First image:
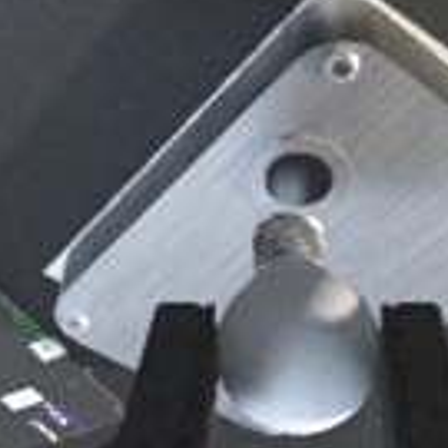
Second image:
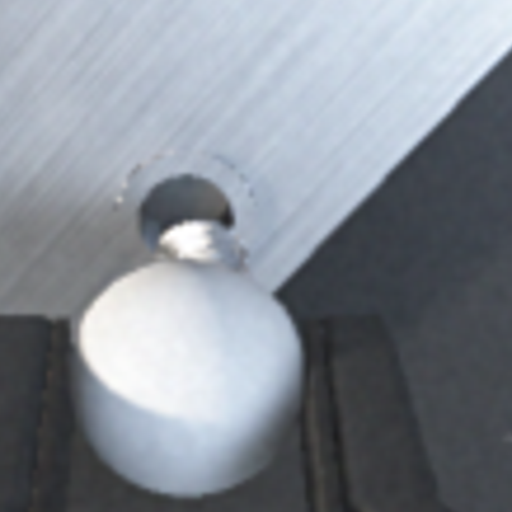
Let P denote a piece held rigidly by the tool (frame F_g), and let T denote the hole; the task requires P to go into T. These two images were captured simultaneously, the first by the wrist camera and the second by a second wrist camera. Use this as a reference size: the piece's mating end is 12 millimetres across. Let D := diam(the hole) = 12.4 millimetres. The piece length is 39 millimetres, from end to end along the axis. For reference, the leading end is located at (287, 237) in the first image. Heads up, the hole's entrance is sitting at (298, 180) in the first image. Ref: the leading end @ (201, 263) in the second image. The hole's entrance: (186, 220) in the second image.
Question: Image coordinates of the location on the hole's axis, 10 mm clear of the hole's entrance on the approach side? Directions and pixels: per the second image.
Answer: (186, 249)
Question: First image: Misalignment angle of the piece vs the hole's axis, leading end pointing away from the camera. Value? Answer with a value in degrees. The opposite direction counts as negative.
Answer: +3.9
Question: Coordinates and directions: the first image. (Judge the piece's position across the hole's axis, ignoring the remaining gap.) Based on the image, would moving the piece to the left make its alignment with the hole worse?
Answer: Yes
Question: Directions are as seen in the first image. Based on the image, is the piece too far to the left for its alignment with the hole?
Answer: Yes
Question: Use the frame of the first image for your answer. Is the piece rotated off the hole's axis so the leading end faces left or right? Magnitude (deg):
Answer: left, 3.8°
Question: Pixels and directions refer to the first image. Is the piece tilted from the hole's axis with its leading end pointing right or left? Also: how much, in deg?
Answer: left, 3.8°
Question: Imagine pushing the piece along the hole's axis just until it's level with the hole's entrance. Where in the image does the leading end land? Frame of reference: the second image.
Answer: (200, 219)
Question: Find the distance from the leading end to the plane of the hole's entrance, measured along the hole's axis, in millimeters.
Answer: 14.6 mm
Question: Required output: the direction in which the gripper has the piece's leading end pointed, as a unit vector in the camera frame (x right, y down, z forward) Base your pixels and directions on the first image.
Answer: [-0.07, -0.70, 0.71]
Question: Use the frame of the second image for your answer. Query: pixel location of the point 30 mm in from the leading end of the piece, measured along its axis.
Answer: (184, 393)
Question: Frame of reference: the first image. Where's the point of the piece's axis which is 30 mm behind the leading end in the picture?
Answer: (299, 365)
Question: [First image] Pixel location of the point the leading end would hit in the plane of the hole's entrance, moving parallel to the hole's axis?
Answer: (288, 180)
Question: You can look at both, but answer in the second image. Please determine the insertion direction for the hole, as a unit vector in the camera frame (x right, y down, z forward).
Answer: [0.00, -0.45, 0.89]
